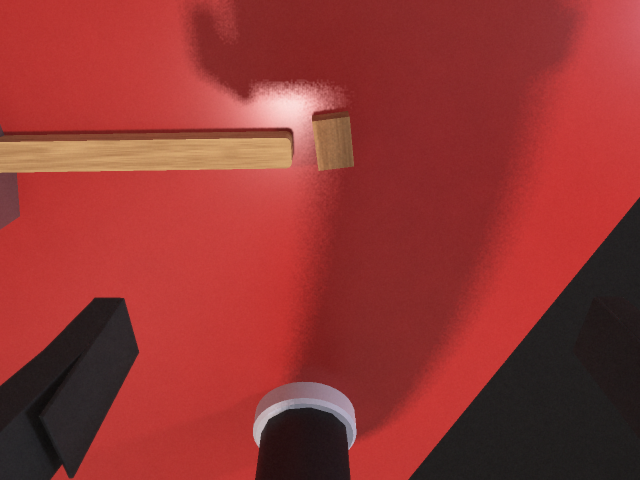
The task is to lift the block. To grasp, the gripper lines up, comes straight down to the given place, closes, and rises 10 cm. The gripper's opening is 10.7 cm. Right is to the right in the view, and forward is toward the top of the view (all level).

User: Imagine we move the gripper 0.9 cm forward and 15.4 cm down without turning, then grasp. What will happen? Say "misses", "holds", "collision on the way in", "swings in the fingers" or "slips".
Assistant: misses

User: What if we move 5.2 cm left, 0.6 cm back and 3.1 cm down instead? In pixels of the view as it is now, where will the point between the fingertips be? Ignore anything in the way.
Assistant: (181, 276)

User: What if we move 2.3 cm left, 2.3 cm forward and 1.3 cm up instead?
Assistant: (244, 272)
